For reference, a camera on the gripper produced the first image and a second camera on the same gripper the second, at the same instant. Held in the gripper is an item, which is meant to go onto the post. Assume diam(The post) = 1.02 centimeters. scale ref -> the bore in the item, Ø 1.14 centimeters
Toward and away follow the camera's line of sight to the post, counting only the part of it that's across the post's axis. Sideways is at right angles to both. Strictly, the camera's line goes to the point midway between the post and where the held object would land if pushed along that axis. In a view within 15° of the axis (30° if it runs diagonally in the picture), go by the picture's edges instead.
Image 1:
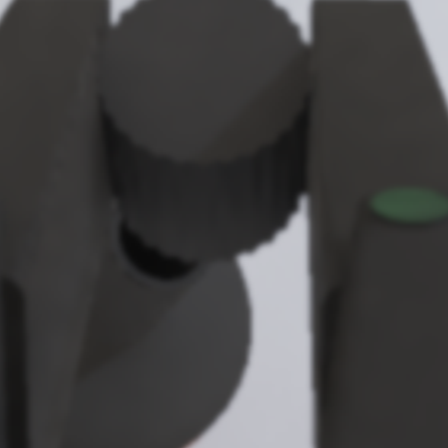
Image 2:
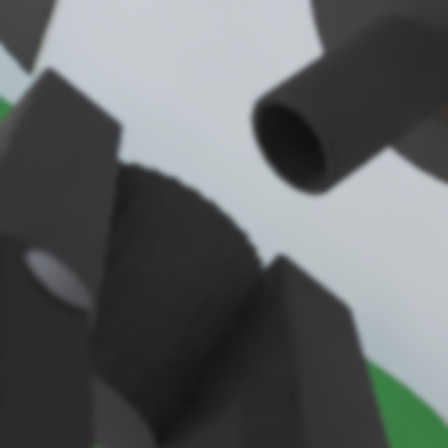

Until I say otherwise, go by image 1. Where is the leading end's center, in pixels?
[209, 173]

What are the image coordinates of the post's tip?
[161, 237]

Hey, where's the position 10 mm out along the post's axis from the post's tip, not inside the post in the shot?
[196, 196]

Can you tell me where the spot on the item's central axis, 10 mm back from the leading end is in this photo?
[206, 115]

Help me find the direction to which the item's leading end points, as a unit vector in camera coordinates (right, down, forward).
[0.04, 0.55, 0.84]

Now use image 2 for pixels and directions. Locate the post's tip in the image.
[291, 146]

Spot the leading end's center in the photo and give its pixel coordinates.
[175, 226]

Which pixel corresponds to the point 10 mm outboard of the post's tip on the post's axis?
[209, 203]

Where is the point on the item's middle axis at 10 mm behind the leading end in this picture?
[113, 322]

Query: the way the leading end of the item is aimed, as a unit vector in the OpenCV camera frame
[0.52, -0.75, 0.41]

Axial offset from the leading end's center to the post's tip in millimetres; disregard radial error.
14 mm

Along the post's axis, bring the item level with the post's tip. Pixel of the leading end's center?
[287, 148]

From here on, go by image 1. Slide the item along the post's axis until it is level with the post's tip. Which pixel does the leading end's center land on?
[162, 230]

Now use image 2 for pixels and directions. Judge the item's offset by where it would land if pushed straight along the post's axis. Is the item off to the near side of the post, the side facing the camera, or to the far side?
far

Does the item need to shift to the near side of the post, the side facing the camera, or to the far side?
near

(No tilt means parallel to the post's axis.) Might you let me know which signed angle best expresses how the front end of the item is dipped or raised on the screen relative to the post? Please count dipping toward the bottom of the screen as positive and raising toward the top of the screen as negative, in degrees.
-19.9°

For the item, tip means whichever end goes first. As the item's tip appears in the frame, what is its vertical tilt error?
Tip tilted up

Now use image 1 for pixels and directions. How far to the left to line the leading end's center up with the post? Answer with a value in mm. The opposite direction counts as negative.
0
